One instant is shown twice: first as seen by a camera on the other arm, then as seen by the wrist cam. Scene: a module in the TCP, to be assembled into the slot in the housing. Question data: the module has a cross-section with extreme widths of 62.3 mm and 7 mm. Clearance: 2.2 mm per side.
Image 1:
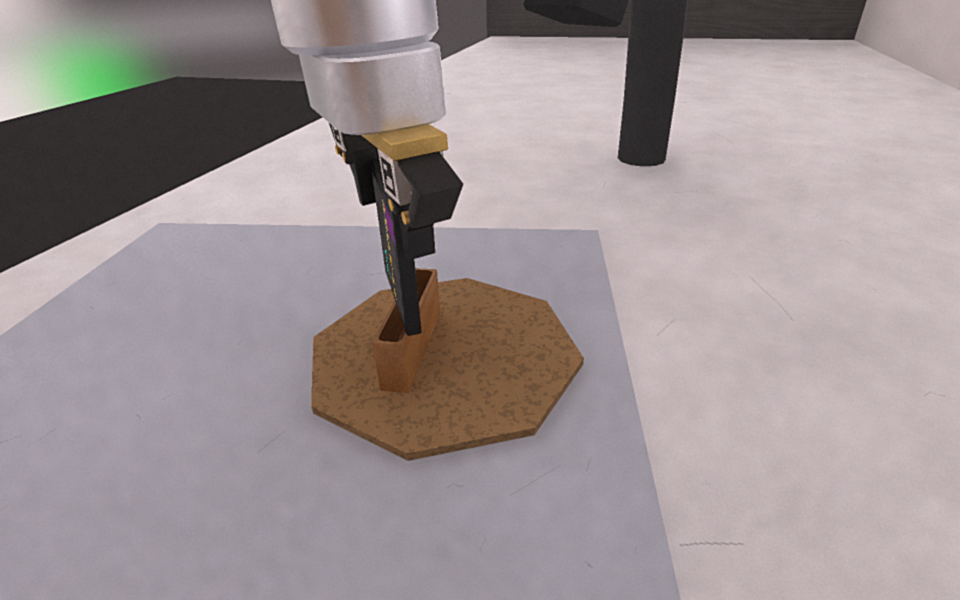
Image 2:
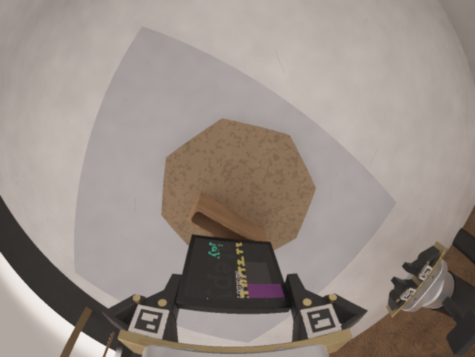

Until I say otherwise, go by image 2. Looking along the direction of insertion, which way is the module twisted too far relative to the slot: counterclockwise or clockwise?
counterclockwise
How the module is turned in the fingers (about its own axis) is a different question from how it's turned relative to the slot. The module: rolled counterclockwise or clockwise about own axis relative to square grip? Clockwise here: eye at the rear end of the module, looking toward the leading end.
Clockwise
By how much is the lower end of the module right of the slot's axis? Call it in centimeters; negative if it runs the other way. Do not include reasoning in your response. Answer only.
0.1
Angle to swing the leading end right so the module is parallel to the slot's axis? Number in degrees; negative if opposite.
1
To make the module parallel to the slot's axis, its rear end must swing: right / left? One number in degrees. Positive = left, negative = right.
1
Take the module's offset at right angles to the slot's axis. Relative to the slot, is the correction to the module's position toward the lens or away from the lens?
Toward the lens
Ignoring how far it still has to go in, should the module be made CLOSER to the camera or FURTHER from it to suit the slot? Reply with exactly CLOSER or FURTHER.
CLOSER
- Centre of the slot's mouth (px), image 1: [407, 302]
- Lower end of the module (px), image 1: [402, 300]
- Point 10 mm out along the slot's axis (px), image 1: [406, 285]
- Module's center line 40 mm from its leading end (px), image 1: [393, 227]
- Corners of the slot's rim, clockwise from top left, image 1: [413, 269], [433, 270], [400, 342], [376, 340]
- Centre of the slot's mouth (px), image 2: [230, 236]
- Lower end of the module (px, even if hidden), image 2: [231, 241]
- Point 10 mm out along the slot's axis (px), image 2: [230, 244]
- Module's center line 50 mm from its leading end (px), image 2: [234, 293]
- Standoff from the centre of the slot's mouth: 0.2 cm
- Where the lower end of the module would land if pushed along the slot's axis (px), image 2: [231, 239]
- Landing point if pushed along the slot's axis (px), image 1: [402, 304]
